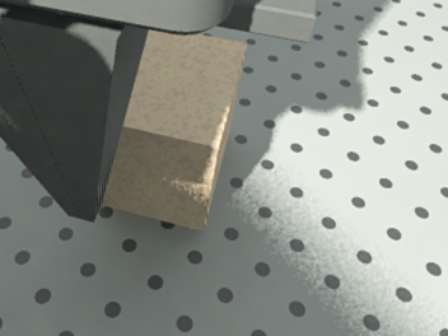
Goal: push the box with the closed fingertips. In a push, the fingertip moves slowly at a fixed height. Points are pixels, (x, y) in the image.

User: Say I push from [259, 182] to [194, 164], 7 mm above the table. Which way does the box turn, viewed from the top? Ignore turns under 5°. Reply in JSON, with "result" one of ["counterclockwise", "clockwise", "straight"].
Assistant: {"result": "straight"}
